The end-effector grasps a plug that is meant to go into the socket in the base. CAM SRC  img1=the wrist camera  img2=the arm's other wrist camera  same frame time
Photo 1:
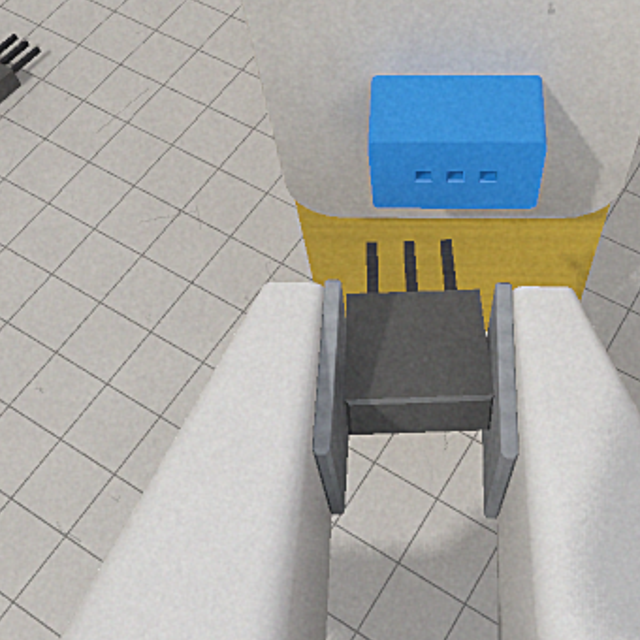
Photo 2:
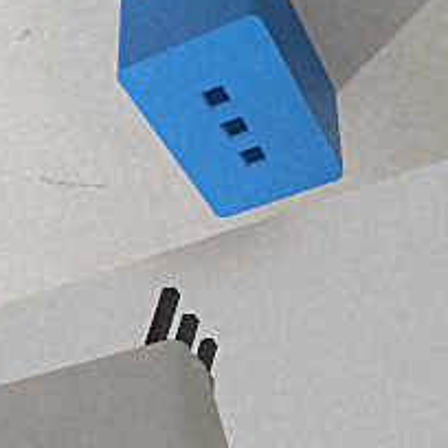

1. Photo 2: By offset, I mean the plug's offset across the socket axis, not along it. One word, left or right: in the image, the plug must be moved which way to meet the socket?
right

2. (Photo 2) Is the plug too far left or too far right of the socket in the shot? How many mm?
Left, 3.7 mm

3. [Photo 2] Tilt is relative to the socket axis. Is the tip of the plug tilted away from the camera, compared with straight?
No

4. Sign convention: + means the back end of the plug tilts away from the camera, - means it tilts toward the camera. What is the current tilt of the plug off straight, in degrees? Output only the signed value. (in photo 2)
+3

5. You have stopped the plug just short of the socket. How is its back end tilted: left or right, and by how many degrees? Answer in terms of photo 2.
Left, 15°

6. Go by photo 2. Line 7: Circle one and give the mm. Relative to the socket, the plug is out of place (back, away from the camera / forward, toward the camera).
Back, away from the camera, 6.9 mm
